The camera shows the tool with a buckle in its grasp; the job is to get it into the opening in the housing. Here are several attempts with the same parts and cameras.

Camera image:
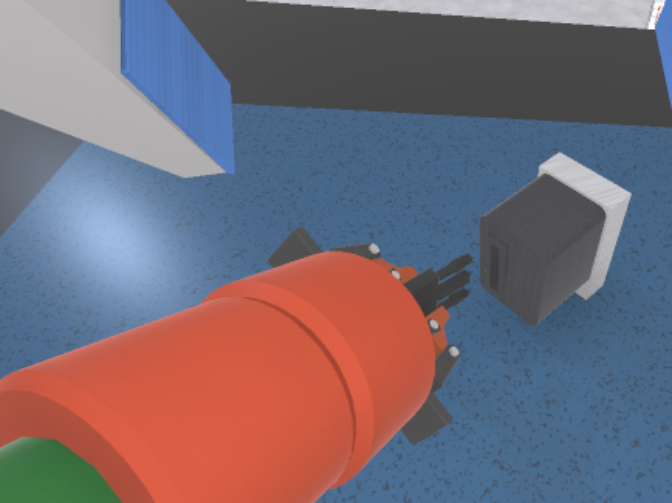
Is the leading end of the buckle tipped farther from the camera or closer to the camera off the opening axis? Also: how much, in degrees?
3° farther

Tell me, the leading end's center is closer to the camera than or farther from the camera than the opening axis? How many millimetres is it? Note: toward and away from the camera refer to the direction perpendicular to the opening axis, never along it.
6.3 mm farther

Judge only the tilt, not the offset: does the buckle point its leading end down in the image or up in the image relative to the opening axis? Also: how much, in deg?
5° down

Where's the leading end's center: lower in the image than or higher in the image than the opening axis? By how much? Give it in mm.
5.5 mm higher

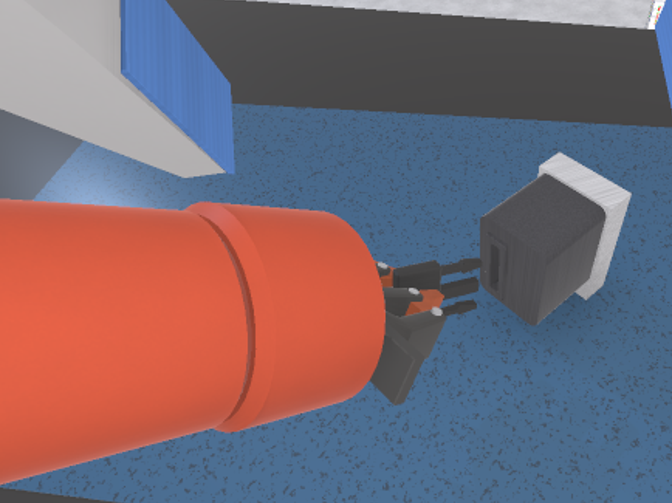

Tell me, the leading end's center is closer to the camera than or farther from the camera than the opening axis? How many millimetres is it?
2.0 mm closer

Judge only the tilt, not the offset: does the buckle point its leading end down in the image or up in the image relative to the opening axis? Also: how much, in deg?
21° down

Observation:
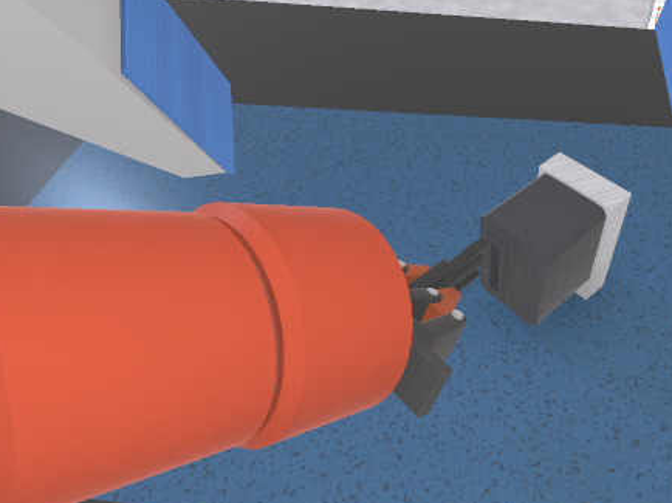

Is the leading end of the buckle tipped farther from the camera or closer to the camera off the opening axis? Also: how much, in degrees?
1° closer

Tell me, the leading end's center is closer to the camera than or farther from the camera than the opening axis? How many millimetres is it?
14.4 mm closer

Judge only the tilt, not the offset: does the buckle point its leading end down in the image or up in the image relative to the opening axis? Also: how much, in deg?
1° up

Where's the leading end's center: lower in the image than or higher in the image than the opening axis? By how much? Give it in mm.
8.6 mm higher

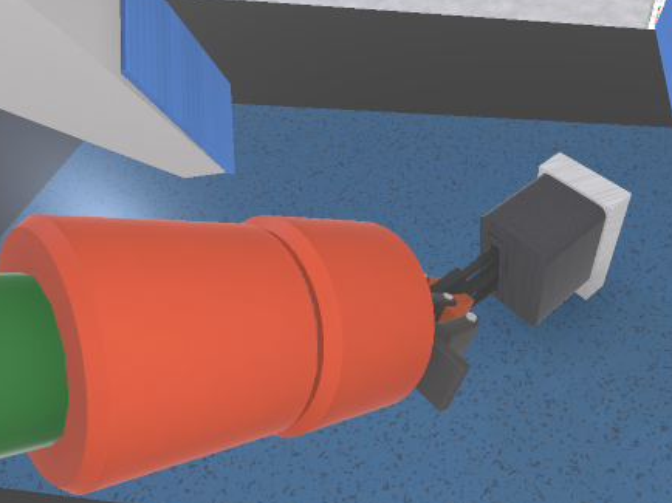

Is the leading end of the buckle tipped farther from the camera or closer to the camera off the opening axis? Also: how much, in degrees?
0°

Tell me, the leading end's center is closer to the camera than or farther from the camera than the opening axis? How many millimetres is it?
0.0 mm

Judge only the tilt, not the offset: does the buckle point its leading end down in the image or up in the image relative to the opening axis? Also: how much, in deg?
0°

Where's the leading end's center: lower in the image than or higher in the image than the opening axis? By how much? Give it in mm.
0.0 mm

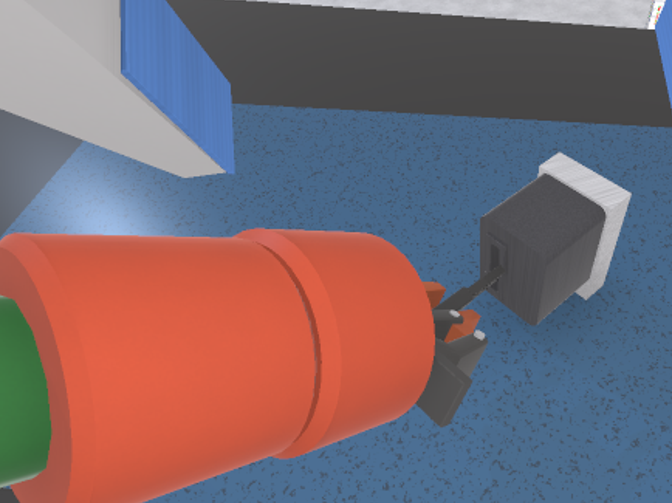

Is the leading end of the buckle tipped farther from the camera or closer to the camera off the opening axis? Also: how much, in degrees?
1° closer

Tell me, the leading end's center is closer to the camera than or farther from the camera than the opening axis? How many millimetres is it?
4.1 mm closer

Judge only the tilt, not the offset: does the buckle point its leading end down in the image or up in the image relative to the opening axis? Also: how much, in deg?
1° down

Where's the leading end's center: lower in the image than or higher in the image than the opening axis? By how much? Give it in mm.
3.0 mm lower

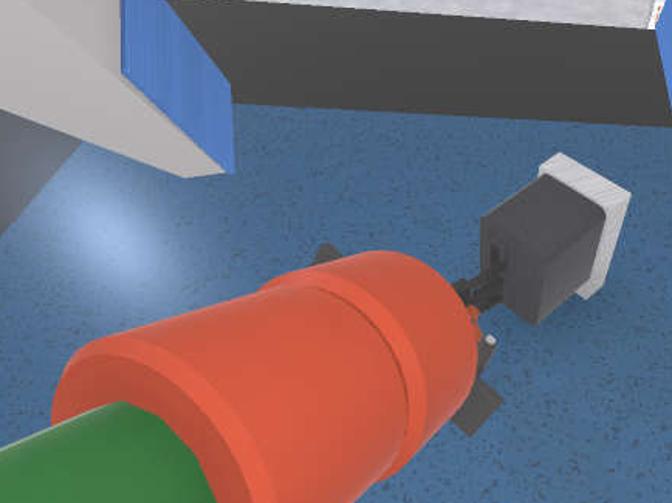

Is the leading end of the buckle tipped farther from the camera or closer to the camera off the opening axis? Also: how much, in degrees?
4° closer

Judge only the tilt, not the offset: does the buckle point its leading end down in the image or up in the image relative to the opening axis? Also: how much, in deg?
6° down

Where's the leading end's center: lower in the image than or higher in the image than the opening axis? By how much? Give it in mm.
7.5 mm lower

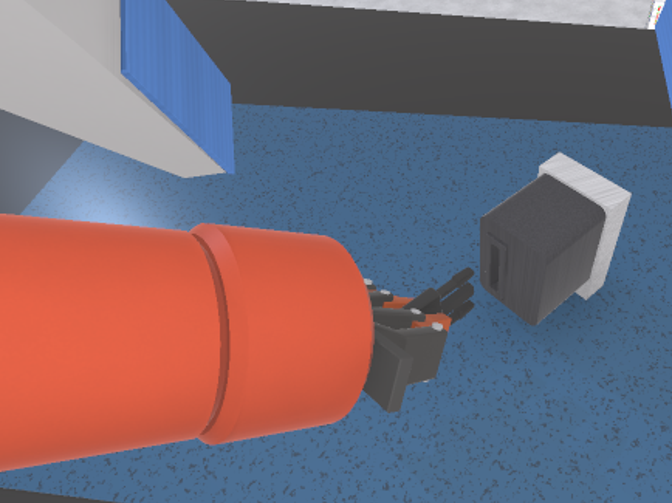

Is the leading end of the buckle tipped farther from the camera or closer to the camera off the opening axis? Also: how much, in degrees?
0°

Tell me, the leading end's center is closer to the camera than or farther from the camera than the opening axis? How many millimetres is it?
0.4 mm closer

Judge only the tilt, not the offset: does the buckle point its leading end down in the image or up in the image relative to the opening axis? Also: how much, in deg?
0°

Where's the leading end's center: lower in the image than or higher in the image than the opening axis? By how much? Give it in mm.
0.5 mm lower

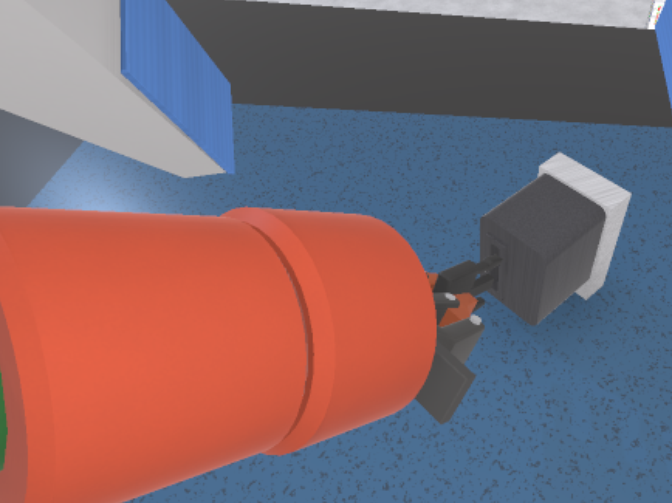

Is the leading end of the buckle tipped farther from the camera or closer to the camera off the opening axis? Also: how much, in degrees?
24° farther

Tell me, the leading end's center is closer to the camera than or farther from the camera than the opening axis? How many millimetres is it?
4.3 mm closer

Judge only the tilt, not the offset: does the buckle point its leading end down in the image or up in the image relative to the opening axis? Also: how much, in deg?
7° down

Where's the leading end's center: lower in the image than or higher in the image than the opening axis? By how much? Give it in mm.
3.2 mm lower
